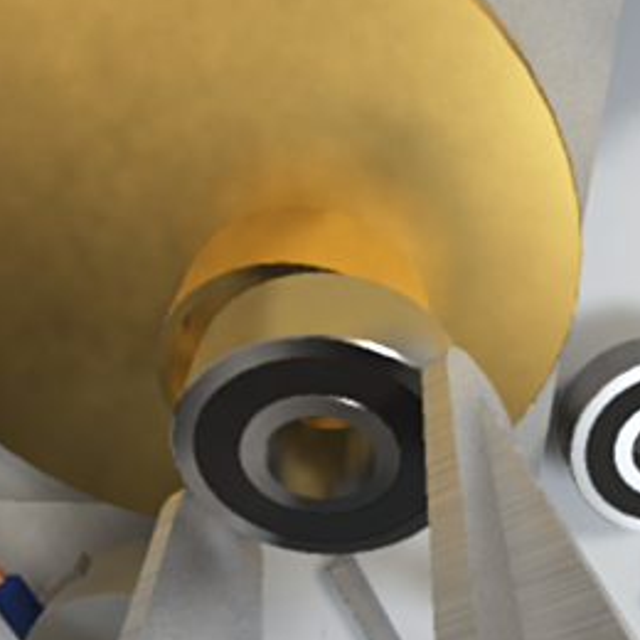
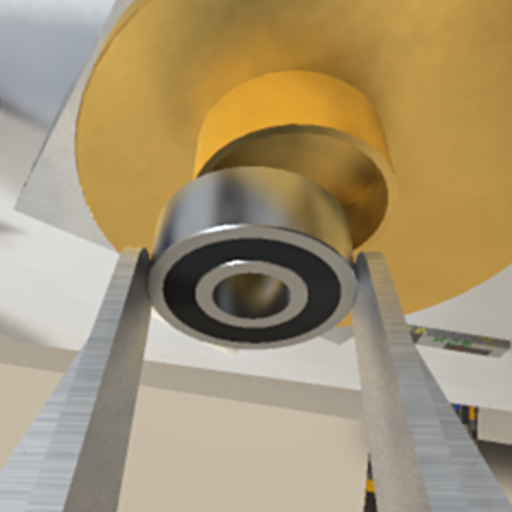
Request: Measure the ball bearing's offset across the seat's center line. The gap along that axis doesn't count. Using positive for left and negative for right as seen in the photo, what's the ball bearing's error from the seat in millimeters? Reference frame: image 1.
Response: -6.0 mm
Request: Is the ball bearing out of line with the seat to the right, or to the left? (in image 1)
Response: right
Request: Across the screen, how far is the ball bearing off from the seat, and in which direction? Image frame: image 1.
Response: 6.0 mm to the right
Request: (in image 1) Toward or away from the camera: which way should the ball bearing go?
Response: Away from the camera
